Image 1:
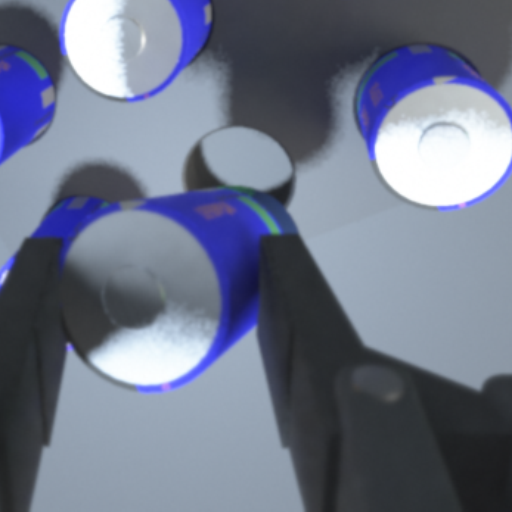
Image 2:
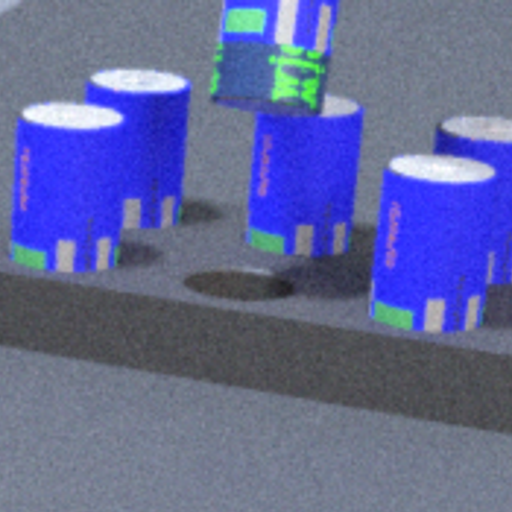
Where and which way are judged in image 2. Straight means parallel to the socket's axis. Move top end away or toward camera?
toward
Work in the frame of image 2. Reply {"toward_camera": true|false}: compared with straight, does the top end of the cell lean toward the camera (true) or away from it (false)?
{"toward_camera": false}
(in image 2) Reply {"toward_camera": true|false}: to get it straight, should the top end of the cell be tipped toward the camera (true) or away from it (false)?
{"toward_camera": true}
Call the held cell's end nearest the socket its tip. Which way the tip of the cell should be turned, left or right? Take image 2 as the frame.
It should be turned to the right.
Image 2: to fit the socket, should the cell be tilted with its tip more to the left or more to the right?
right
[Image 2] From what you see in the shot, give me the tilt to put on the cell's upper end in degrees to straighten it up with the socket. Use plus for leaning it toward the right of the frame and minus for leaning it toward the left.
-3°
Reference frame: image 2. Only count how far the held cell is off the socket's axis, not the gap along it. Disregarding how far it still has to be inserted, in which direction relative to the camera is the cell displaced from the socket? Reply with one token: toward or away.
toward
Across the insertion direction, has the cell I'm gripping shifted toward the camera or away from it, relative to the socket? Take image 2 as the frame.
It has shifted toward the camera.
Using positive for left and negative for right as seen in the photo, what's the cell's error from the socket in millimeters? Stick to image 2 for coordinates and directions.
-2 mm
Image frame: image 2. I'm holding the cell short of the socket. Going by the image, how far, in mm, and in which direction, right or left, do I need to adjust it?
2 mm, left
